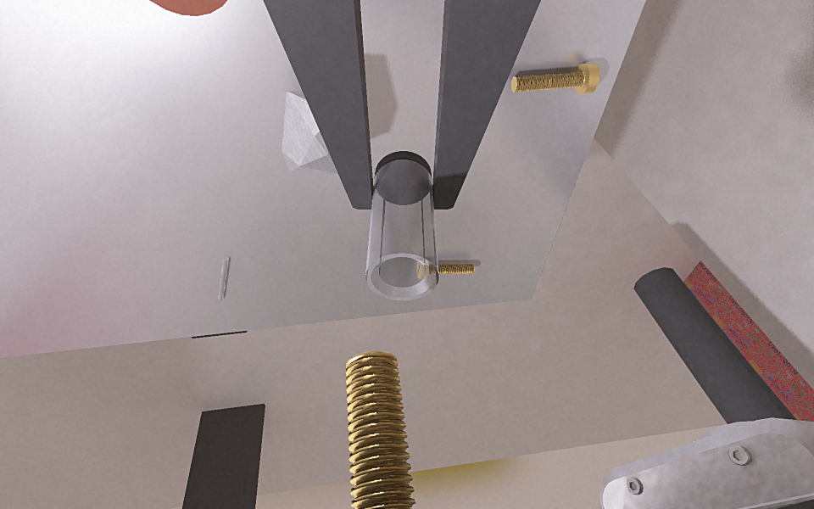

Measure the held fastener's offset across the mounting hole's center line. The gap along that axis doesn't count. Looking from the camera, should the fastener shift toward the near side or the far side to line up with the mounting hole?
Near side

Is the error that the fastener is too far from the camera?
Yes

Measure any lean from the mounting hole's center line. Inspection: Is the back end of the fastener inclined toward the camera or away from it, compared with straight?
The back end is inclined 4° away from the camera.

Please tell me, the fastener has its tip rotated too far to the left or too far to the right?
Too far to the left.

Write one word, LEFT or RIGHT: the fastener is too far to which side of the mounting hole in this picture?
LEFT

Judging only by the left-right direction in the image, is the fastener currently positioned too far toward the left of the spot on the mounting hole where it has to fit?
Yes

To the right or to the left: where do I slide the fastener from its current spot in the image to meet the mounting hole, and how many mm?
To the right, 6.6 mm
